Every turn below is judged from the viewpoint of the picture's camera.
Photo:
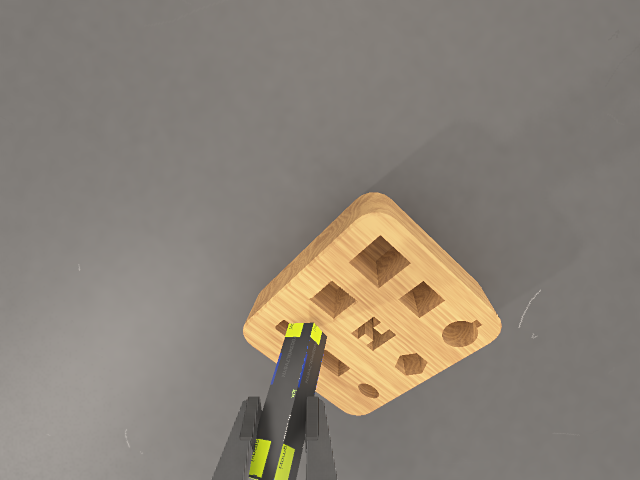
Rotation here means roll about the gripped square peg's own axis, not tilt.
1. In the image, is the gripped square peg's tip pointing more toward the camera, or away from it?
Away
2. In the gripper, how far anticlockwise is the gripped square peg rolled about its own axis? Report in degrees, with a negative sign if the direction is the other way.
28
